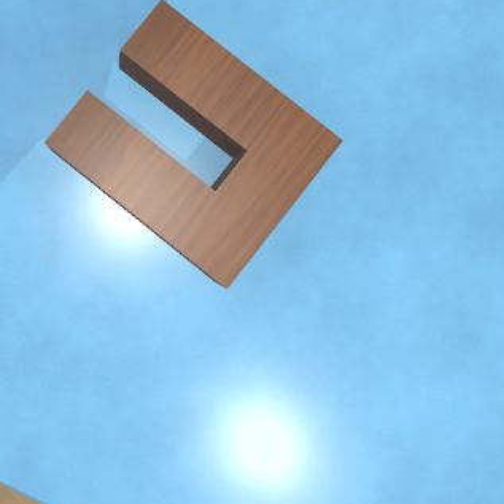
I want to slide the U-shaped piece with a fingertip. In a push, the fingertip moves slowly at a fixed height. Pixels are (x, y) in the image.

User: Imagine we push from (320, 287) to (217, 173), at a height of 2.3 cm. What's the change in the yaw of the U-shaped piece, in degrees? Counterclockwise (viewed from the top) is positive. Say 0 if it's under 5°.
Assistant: 0
